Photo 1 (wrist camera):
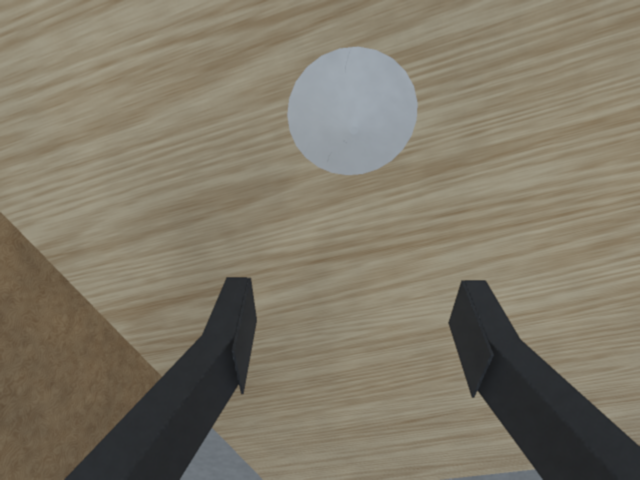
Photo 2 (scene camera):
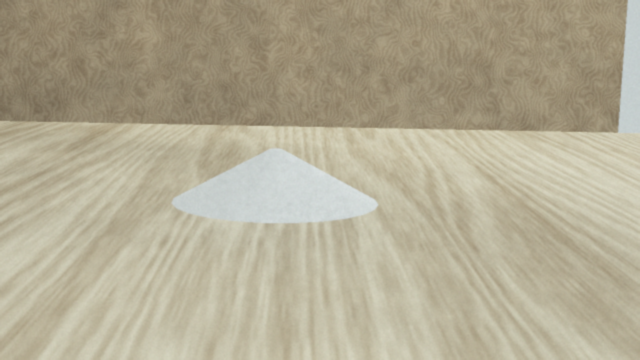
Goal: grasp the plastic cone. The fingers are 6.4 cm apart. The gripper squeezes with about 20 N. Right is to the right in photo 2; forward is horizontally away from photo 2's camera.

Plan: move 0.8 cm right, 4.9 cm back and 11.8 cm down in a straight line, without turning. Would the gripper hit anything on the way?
No.
